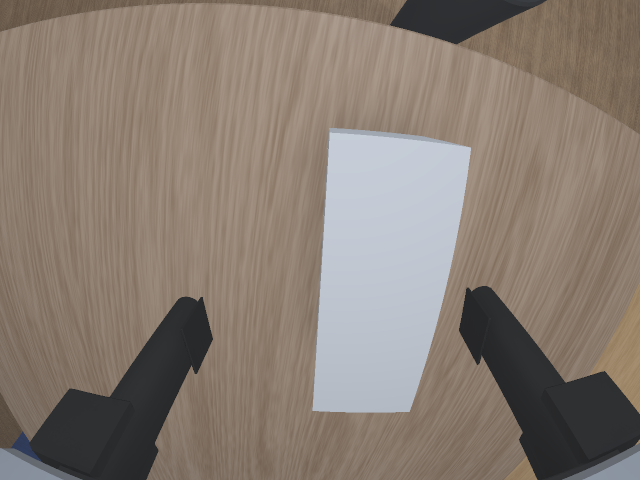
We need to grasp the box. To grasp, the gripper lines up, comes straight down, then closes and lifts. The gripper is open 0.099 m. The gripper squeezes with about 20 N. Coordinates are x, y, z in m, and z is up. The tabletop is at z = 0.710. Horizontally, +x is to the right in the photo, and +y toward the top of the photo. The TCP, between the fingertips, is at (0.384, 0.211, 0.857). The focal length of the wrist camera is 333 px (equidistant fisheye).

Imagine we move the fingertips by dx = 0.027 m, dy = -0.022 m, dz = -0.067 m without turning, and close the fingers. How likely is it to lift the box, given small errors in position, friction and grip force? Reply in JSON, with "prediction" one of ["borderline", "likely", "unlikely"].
{"prediction": "likely"}

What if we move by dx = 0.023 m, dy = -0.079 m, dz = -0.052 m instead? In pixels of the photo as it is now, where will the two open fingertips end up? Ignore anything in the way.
(289, 375) and (442, 366)

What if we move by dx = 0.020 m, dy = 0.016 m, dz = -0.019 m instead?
(263, 262) and (494, 252)
